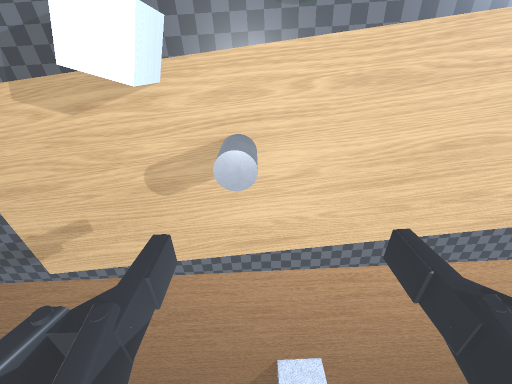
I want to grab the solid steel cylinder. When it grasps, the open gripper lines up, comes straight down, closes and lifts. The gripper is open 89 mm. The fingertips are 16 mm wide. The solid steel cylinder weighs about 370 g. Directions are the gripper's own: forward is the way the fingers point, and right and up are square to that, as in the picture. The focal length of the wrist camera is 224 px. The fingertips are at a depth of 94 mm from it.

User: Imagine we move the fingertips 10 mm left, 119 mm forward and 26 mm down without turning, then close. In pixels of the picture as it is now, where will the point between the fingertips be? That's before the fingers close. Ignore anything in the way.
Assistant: (255, 178)

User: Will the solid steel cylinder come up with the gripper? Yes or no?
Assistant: No

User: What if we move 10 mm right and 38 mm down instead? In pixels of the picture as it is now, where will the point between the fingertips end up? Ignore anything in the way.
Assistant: (298, 302)

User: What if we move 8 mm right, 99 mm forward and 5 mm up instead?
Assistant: (277, 153)

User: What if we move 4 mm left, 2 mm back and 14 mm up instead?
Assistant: (273, 222)
